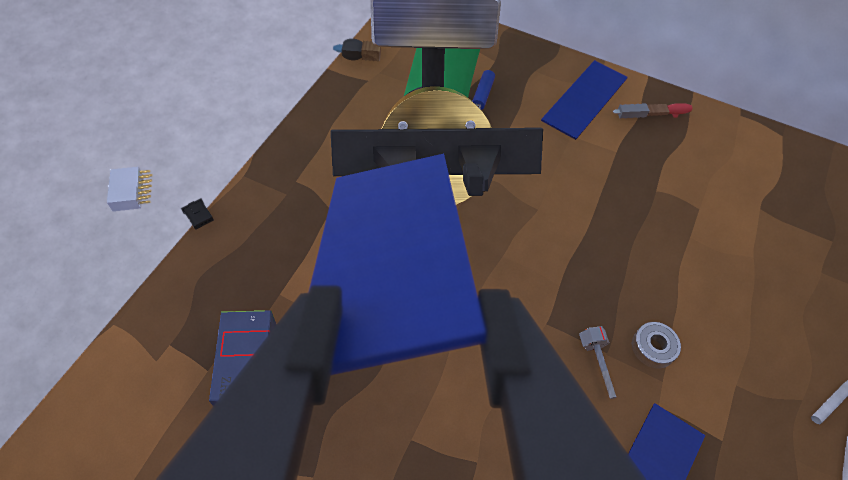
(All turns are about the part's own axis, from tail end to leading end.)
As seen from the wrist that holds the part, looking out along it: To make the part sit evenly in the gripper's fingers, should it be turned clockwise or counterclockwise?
Clockwise
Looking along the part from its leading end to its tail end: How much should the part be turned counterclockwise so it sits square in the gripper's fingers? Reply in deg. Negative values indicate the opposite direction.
14
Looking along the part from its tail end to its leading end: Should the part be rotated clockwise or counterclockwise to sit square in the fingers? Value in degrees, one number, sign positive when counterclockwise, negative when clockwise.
-14
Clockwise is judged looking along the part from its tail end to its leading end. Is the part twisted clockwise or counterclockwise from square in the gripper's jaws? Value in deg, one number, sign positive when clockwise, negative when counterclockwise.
-14
